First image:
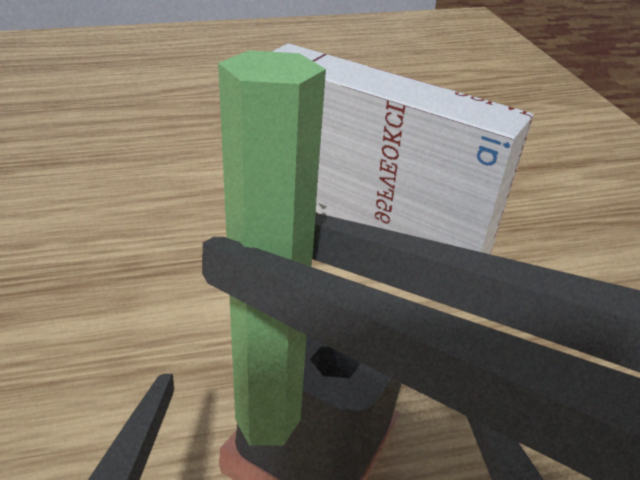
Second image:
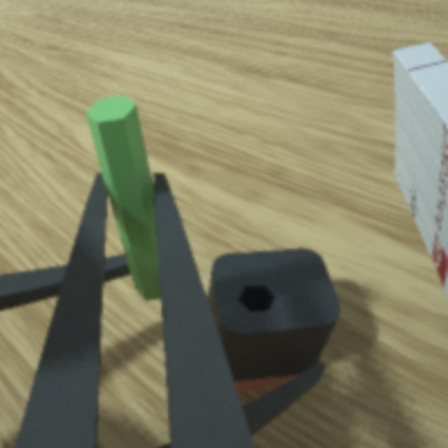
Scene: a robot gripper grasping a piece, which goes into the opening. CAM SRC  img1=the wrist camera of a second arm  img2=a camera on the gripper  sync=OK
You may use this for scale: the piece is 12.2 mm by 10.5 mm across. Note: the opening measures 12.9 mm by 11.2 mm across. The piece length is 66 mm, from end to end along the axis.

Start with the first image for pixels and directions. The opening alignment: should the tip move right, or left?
right
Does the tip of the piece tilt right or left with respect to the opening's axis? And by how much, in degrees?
4° right
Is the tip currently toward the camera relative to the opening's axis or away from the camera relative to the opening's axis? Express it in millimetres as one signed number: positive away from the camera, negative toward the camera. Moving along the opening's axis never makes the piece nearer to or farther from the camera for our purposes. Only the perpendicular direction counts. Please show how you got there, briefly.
The first image: tip at (267, 419), opening at (335, 361)
The second image: tip at (154, 286), opening at (257, 298)
Let g be the gap along the axis, d the offset away from the first image's camera, and s the offset to the right in the first image
s ≈ -12.0 mm
In the first image it looks -13.1 mm out along the axis: 0.77 g + 0.64 d + 0.04 s = -13.1
In the second image it looks -31.2 mm across the axis (right is positive): 0.73 d + 0.68 s = -31.2
Solving: g = 9.8 mm, d = -31.6 mm
Final answer: -31.6
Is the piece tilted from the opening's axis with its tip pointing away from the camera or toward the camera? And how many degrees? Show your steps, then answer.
Tip at (267, 419)
50 mm back along its center line: (270, 190)
If it were straight, that would be at (302, 169)
The difference has a component of 21.9 px toward the camera
At about 2.73 px/mm, that's 21.9 / 2.73 = 8.0 mm
Its back end leans asin(8.0 / 50) = 9° that way, so its tip points away from the camera
Final answer: 9° away
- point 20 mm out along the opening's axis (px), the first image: (348, 295)
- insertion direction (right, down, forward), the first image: [-0.15, 0.88, 0.46]
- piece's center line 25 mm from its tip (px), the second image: (141, 232)
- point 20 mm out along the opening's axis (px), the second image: (266, 258)
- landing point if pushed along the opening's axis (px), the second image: (154, 305)
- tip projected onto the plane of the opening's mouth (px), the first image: (262, 455)
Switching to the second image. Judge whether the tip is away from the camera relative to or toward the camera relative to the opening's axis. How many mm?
8.0 mm toward
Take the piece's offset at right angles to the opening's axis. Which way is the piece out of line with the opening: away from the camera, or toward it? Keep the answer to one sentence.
It is out of line toward the camera.
